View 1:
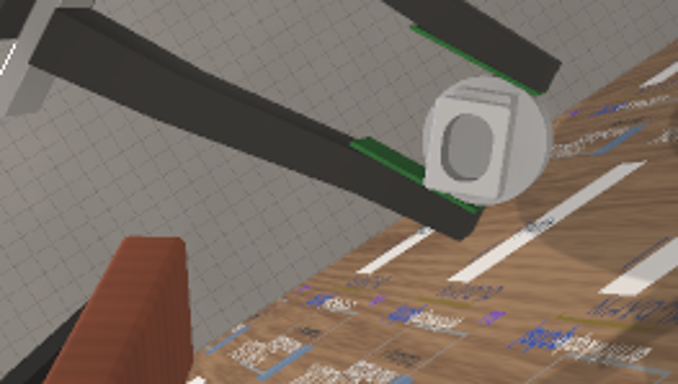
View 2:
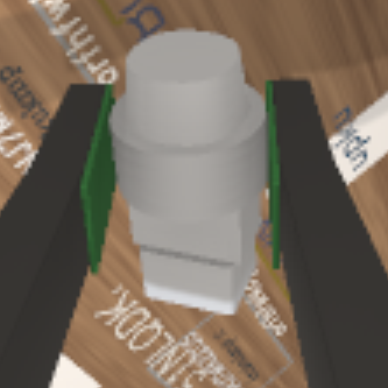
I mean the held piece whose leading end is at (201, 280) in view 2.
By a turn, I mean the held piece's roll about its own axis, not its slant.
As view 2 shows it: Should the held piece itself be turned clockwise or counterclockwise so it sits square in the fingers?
Counterclockwise
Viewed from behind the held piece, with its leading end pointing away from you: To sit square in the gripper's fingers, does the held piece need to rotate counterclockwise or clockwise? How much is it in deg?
19° counterclockwise
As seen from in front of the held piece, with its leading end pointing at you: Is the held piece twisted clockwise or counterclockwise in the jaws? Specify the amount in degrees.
19° counterclockwise
